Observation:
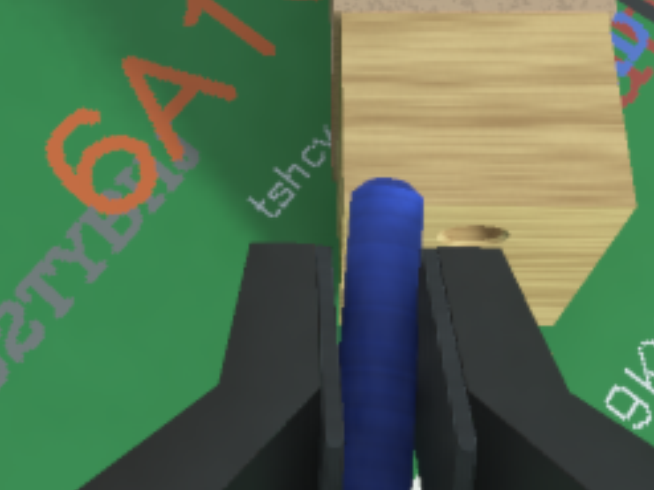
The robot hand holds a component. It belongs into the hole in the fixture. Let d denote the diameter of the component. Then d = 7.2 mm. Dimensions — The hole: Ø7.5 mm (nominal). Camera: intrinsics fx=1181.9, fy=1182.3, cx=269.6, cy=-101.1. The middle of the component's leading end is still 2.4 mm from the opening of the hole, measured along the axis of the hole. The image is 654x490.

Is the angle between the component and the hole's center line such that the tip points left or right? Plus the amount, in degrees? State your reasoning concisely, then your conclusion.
Tip at [388, 185]
20 mm back along its center line: [375, 400]
If it were straight, that would be at [395, 401]
The difference has a component of 19.9 px left
At about 11.11 px/mm, that's 19.9 / 11.11 = 1.8 mm
Its rear end leans asin(1.8 / 20) = 5° that way, so its tip points right
Final answer: 5° right
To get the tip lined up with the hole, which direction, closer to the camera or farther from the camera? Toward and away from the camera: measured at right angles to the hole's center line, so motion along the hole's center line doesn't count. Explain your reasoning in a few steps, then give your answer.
Tip at [388, 185], hole at [472, 236]
Gap along the axis ≈ 2.4 mm
Pushed straight in, it lands at [387, 162]
Its miss has a component of 75.5 px closer to the camera
Scale that way ≈ 2.91 px/mm
Offset = 75.5 / 2.91 = 25.9 mm
Final answer: farther
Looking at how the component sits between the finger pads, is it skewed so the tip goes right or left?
right
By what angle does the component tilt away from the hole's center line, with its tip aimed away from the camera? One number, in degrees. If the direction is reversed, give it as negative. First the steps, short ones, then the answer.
Tip at [388, 185]
20 mm back along its center line: [375, 400]
If it were straight, that would be at [395, 401]
The difference has a component of 0.5 px closer to the camera
At about 2.04 px/mm, that's 0.5 / 2.04 = 0.2 mm
Its rear end leans asin(0.2 / 20) = 1° that way, so its tip points farther from the camera
Final answer: 1
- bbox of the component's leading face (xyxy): [364, 177, 411, 193]
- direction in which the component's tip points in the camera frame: [0.11, -0.84, 0.53]
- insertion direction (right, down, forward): [0.02, -0.85, 0.53]
